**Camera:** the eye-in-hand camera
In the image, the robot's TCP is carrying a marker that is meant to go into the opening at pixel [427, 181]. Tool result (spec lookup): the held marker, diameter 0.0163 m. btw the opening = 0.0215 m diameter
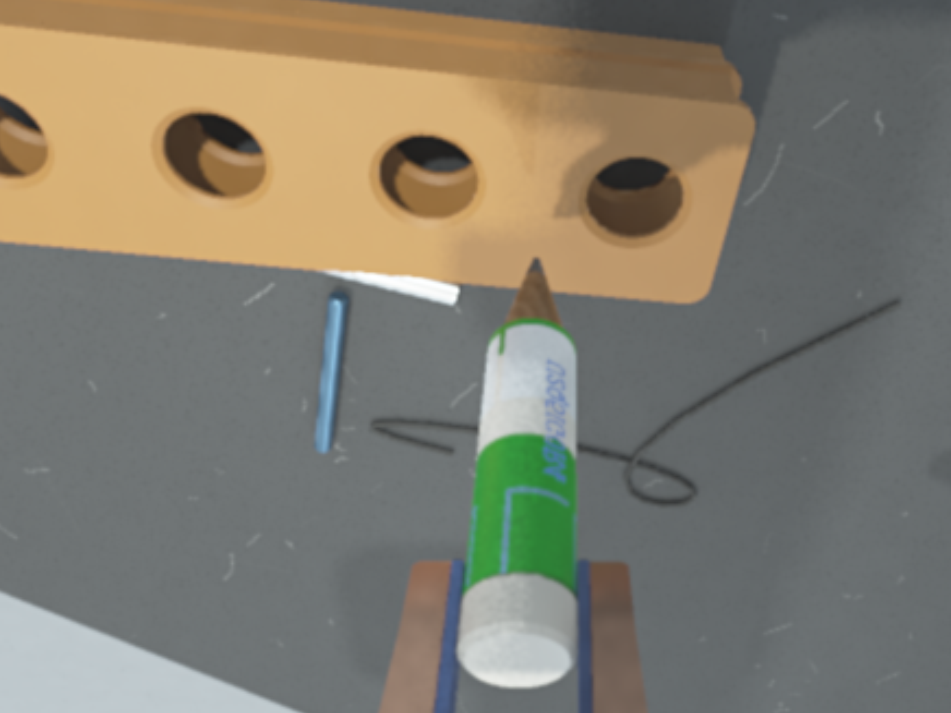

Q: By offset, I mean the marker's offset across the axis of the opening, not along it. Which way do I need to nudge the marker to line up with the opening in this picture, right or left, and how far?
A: Left, 25 mm
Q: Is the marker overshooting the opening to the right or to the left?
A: right
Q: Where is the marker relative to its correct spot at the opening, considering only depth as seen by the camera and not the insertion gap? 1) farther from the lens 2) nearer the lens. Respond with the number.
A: 1
